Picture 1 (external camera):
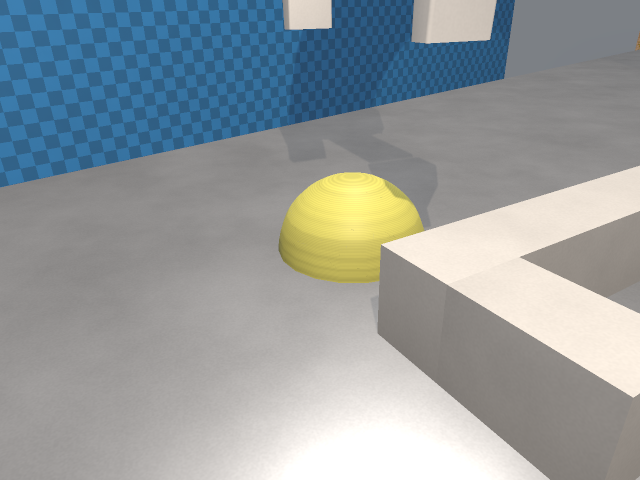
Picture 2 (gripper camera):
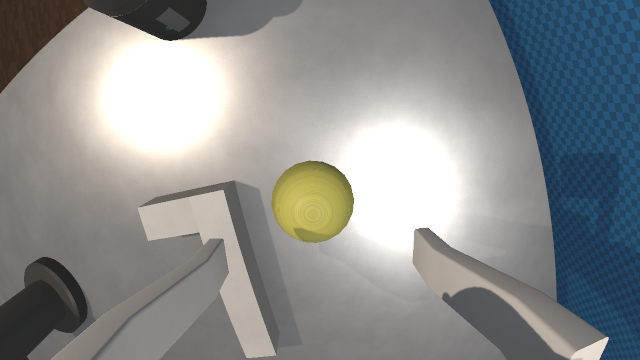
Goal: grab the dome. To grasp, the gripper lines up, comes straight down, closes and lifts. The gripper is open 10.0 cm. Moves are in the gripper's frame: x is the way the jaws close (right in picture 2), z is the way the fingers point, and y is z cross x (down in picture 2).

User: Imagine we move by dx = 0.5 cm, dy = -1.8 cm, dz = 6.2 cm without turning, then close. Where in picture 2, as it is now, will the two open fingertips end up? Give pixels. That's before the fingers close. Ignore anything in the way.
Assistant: (252, 195) and (394, 187)

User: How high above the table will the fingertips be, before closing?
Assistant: 2.3 cm

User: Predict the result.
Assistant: It slips out of the fingers as they lift.

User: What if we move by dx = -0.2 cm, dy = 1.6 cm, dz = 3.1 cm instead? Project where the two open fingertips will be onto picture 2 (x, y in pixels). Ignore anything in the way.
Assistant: (239, 258) and (395, 251)

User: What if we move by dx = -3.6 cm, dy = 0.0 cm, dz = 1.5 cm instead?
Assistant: (177, 245) and (344, 241)

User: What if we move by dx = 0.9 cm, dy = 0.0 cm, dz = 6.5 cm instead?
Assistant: (260, 217) and (398, 210)

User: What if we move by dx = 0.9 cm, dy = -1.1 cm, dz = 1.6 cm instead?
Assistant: (245, 226) and (420, 217)
